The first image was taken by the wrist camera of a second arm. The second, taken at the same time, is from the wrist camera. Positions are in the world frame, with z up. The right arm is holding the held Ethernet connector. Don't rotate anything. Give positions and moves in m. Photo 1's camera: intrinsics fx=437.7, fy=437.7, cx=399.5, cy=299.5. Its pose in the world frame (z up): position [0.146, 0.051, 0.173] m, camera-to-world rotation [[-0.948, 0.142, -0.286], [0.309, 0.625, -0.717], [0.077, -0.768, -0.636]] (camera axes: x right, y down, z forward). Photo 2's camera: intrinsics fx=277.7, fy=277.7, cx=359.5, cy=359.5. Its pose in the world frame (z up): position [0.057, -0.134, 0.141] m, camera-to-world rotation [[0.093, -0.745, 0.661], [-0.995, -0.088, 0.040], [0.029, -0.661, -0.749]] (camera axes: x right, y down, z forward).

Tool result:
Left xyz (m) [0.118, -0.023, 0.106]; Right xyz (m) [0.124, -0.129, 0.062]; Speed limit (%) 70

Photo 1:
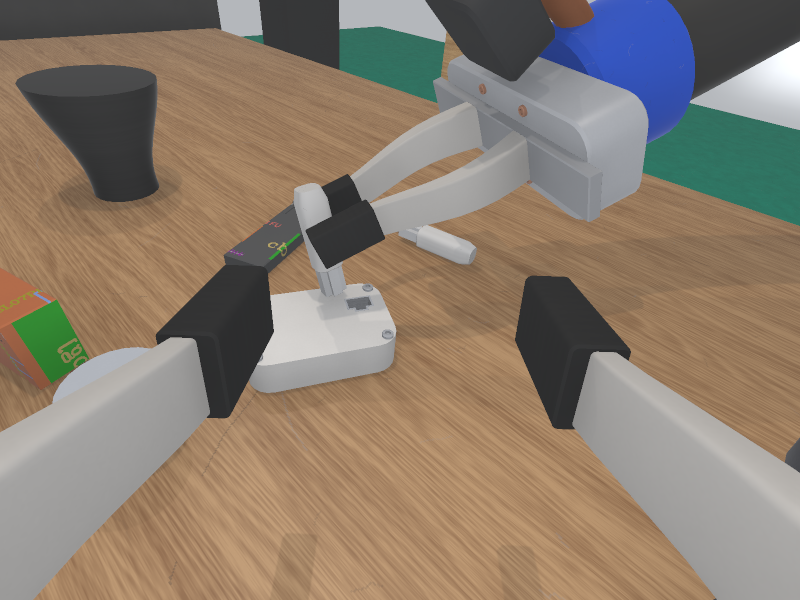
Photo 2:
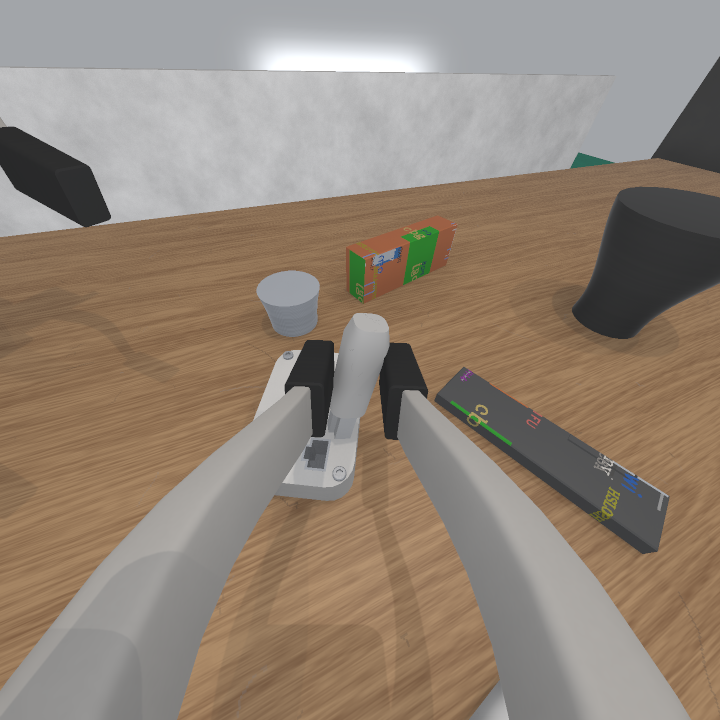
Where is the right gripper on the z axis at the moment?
0.062 m
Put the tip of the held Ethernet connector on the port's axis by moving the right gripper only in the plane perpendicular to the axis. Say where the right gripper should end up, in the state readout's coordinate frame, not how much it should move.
[0.113, -0.121, 0.062]
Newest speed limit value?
70%
